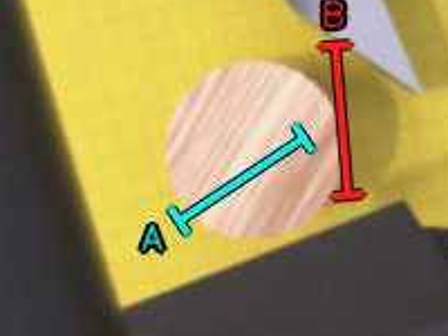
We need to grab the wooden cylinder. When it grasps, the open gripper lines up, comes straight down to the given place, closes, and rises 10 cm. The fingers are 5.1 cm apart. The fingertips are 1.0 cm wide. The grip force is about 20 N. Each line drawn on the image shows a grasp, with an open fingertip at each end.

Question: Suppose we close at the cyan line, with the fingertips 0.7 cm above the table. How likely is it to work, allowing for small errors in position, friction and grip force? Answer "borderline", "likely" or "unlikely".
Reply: unlikely
